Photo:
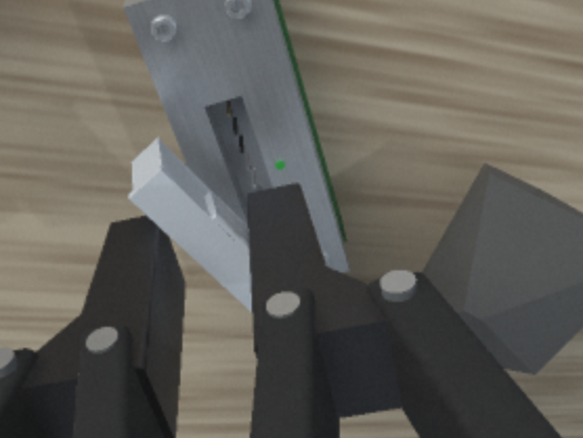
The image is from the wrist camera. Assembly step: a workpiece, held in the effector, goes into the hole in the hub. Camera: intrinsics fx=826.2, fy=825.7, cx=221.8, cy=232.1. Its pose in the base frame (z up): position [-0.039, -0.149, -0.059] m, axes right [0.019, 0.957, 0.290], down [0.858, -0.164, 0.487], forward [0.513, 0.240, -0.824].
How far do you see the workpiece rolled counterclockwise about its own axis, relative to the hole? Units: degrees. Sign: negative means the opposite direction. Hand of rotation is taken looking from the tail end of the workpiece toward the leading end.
24
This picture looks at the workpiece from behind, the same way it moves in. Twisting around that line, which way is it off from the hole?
Counterclockwise.
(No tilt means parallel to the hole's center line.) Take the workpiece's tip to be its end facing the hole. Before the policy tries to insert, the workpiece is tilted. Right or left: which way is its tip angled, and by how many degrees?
Left, 7 degrees
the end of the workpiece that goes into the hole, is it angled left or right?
left
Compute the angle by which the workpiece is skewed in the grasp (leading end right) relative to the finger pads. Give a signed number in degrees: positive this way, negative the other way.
-9
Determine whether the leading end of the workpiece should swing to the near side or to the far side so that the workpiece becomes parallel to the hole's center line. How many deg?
Near side, 11°
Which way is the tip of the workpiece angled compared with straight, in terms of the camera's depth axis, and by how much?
Away from the camera, 11°
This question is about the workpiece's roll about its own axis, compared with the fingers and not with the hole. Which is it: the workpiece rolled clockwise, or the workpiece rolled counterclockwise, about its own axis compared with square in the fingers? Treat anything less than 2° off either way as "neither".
Counterclockwise
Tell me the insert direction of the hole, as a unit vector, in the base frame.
[-0.09, 0.28, -0.95]
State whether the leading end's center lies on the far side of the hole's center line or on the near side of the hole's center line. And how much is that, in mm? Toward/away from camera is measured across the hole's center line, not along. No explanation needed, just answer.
Far side, 2.4 mm
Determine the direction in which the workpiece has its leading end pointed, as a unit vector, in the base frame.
[0.10, 0.17, -0.98]
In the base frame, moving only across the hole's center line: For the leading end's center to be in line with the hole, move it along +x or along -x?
-x
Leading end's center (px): (204, 207)
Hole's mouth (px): (248, 173)
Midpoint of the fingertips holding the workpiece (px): (215, 241)
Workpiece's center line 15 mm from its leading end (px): (212, 240)
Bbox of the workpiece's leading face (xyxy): [131, 137, 271, 271]
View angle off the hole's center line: 32°
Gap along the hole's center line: 8.0 mm
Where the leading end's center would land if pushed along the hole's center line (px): (204, 184)
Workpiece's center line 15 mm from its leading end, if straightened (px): (203, 254)
